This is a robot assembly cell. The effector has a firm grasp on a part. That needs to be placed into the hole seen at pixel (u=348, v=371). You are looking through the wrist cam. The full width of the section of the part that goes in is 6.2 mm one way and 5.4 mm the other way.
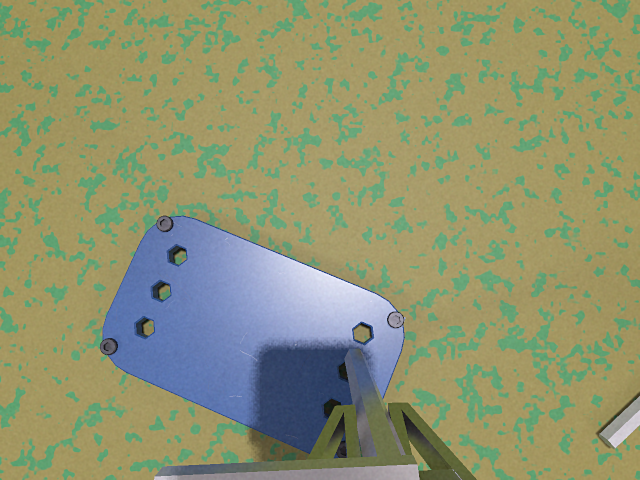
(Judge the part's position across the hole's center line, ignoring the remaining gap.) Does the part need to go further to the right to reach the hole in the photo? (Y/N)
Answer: N
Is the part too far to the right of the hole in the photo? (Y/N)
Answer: Y
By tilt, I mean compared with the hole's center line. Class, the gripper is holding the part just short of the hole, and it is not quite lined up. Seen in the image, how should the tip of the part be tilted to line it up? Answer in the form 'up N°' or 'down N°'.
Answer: down 5°
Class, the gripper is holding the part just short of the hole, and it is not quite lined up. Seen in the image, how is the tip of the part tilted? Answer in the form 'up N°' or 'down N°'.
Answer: up 5°
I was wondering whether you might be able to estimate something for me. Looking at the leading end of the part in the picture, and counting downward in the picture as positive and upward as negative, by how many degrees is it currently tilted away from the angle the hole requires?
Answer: -5°
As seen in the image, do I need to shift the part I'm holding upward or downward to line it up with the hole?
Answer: downward
